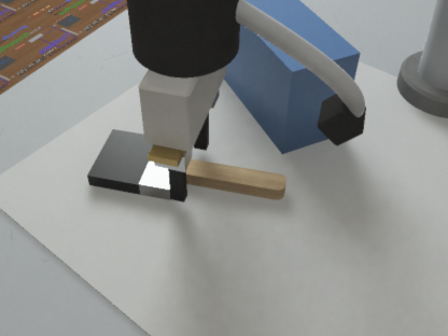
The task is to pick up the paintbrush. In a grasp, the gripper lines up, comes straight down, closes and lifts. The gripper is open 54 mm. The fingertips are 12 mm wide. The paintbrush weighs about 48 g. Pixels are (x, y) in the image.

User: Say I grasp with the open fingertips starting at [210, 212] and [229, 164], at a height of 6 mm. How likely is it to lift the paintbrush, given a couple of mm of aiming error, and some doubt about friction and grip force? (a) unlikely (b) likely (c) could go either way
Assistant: b
